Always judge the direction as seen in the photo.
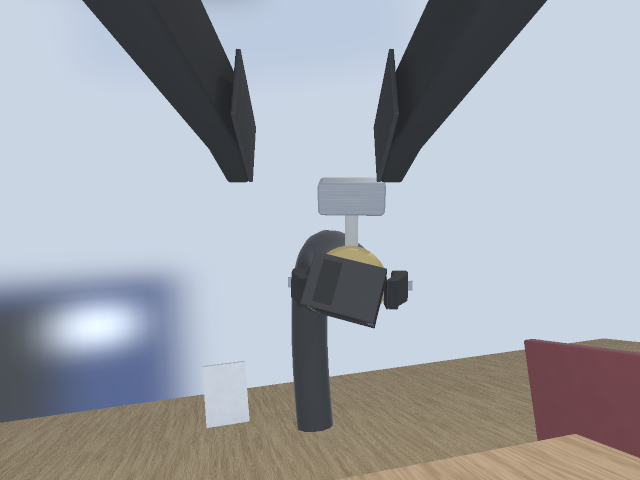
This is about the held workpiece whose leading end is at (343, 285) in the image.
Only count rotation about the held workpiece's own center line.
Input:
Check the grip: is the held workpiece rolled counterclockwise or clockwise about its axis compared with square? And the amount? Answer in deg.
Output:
13 degrees clockwise
